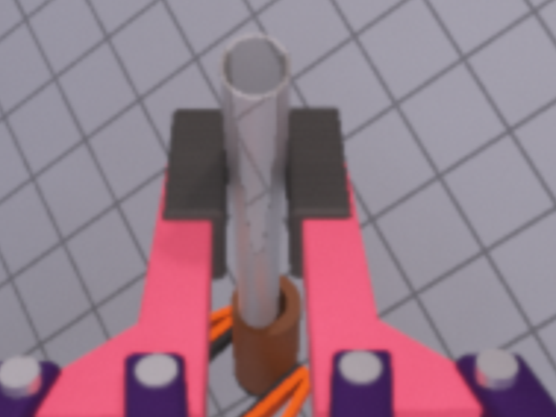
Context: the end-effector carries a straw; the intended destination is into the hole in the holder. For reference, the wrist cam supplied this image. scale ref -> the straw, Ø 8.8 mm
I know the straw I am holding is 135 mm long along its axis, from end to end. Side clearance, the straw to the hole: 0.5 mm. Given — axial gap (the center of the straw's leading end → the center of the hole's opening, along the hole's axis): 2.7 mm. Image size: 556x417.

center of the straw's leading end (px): [258, 307]
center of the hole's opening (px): [266, 302]
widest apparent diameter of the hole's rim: 43 px
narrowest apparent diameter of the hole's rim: 39 px
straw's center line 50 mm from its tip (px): [257, 249]
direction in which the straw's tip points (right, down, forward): [-0.01, 0.46, 0.89]
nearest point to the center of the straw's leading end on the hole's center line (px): [266, 296]
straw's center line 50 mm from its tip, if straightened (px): [257, 181]
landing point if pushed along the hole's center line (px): [258, 313]
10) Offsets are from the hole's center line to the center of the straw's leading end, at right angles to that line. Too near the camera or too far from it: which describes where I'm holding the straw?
Too near the camera.
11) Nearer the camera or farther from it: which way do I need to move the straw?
Farther from it.
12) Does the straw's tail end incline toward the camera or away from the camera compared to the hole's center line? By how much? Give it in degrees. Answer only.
toward, 15.9°
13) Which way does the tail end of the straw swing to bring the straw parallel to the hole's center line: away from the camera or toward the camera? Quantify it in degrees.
away, 15.9°
